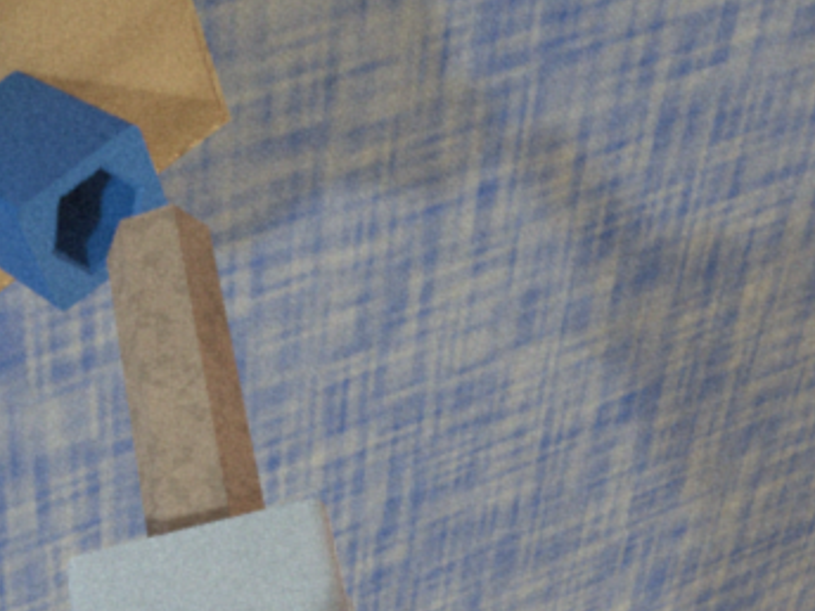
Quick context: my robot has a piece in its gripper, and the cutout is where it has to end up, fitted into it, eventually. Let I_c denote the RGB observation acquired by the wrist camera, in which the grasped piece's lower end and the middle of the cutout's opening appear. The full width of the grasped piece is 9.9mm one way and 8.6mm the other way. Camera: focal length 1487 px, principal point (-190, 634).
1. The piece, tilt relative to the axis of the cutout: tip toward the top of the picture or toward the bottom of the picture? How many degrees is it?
31.9° up
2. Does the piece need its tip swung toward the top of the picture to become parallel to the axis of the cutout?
no
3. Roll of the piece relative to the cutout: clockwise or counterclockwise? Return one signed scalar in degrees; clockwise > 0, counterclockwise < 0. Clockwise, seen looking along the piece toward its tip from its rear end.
0.0
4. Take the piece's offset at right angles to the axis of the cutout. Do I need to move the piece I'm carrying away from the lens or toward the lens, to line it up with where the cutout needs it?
I need to move it away from the lens.
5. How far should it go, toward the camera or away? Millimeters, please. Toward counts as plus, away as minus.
-1.3 mm
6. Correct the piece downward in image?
Yes
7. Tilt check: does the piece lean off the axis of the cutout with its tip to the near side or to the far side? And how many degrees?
6.7° to the far side
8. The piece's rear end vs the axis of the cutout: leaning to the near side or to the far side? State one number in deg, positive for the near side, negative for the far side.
6.7
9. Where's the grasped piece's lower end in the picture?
(156, 241)
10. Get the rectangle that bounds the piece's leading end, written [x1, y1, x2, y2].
[108, 203, 206, 276]
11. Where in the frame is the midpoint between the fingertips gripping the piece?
(216, 594)
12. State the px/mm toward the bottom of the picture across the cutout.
10.3
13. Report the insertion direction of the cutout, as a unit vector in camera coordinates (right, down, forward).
[-0.39, -0.52, 0.76]
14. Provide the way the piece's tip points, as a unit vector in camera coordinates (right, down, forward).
[0.00, -0.85, 0.53]
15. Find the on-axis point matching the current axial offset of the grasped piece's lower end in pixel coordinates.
(159, 256)
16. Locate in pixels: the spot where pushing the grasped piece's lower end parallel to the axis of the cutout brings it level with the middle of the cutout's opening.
(94, 206)
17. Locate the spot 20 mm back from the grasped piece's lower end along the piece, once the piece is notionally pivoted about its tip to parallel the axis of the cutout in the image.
(288, 316)
